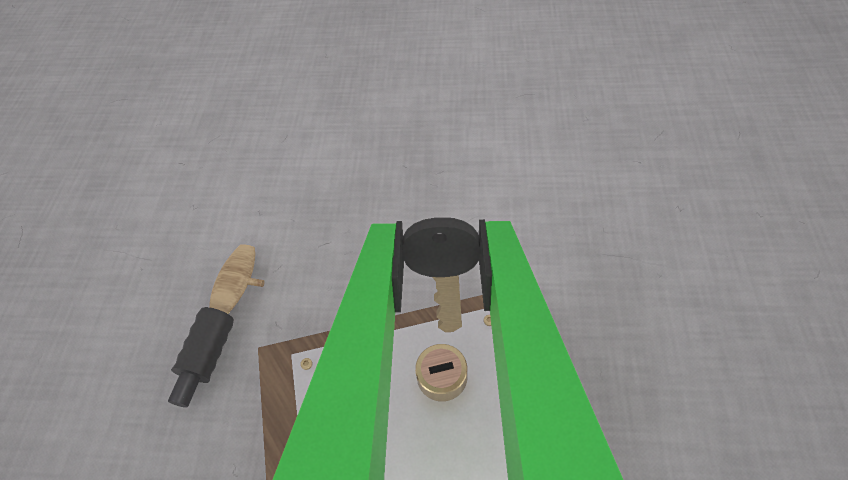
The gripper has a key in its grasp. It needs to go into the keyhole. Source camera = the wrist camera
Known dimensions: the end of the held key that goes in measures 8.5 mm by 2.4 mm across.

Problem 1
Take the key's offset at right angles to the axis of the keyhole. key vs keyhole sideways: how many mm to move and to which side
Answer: 4 mm, left
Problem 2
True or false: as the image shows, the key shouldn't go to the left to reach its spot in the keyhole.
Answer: False
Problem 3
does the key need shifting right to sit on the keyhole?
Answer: no
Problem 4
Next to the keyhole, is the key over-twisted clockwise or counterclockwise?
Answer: clockwise
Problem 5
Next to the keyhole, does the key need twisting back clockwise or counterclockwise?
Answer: counterclockwise
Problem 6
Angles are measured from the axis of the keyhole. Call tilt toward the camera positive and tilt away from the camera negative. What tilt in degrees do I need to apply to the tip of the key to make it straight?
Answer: -8.7°
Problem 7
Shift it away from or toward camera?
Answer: Toward
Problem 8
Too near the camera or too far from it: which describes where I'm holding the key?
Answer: Too far from it.
